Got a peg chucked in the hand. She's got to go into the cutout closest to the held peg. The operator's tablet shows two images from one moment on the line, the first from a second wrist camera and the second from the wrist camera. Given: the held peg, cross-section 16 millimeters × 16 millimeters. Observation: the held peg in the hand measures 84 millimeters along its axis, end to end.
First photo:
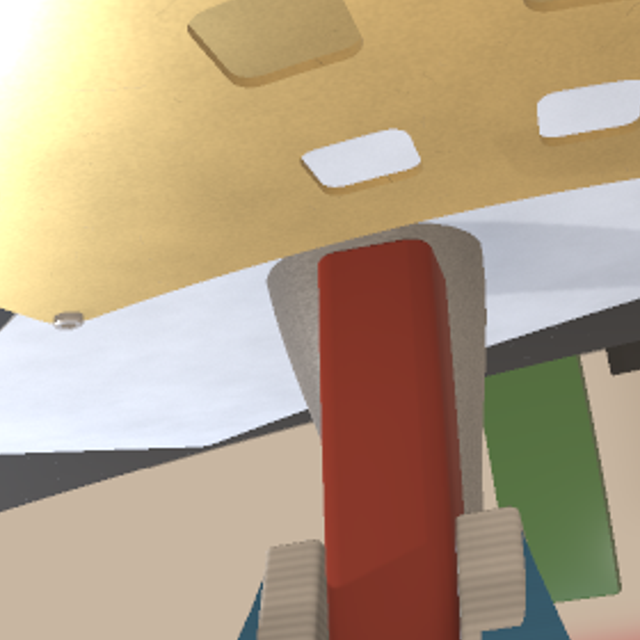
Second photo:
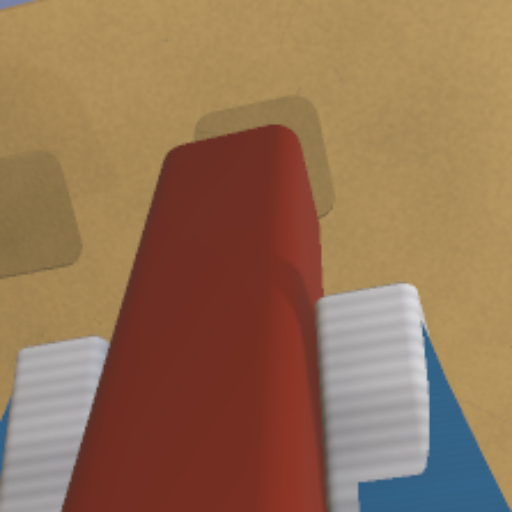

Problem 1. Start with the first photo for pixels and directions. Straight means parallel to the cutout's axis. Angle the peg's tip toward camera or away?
toward

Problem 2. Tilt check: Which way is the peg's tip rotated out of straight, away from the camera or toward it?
The tip is rotated 8.7° away from the camera.

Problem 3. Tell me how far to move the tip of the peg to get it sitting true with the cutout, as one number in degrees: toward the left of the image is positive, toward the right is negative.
6.0°

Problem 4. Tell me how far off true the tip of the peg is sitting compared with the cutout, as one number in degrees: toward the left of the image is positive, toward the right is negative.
-6.0°

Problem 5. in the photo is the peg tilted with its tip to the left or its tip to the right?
right
